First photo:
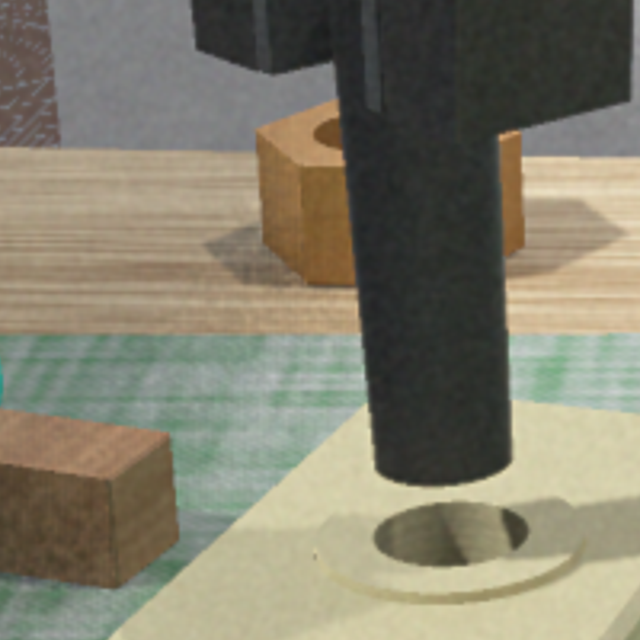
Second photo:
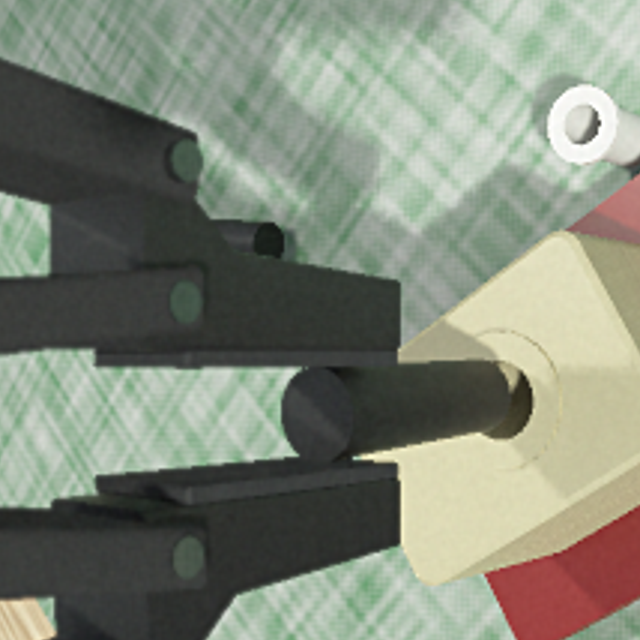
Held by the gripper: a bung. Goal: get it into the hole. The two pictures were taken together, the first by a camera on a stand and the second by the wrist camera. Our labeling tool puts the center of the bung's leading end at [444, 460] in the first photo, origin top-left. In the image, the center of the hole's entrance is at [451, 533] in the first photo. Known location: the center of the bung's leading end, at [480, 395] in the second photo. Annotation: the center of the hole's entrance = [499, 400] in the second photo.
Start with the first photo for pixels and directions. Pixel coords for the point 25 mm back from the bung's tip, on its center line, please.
[423, 174]

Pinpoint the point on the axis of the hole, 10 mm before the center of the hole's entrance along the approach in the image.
[446, 425]

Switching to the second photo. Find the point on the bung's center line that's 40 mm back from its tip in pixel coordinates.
[315, 414]

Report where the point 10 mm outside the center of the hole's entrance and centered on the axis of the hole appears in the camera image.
[465, 402]

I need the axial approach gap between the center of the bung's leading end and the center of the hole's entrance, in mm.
7.5 mm

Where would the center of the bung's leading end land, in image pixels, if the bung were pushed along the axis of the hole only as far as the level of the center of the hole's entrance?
[505, 394]

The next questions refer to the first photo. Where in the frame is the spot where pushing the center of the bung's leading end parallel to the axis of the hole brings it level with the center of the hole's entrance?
[448, 541]

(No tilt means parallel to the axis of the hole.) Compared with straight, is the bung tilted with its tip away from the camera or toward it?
It's tilted with its tip toward the camera.

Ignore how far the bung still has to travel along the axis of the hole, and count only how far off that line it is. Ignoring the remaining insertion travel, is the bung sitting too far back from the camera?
No.

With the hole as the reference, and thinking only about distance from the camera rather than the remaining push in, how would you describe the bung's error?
Closer to the camera than the target
